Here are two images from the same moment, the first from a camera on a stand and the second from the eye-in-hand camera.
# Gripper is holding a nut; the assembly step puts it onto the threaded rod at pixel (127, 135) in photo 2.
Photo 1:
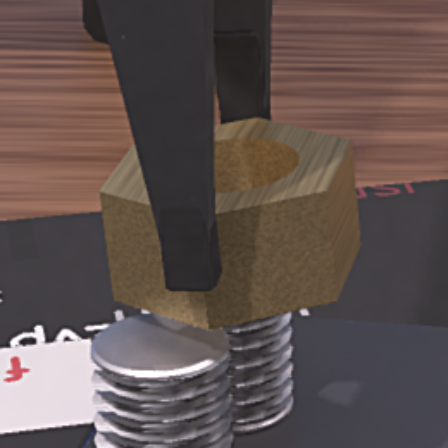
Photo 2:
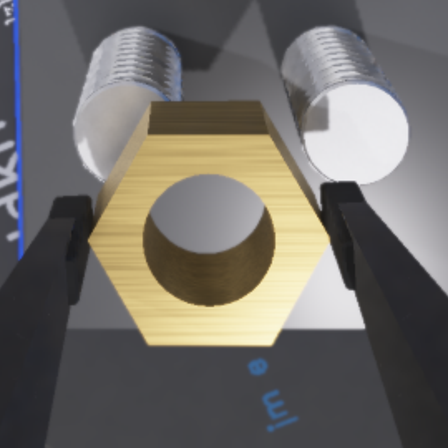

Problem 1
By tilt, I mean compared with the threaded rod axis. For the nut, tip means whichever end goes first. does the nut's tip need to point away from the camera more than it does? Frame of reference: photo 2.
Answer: no
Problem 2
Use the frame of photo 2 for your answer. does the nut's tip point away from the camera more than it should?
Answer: yes
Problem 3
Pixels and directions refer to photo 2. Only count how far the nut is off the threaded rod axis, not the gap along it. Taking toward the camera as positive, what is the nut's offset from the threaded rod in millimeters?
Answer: -9.3 mm
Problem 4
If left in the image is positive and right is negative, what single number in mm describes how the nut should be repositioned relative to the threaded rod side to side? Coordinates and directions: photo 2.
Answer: +16.7 mm
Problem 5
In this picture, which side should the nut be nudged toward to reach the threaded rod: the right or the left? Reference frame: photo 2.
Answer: It should be nudged toward the left.
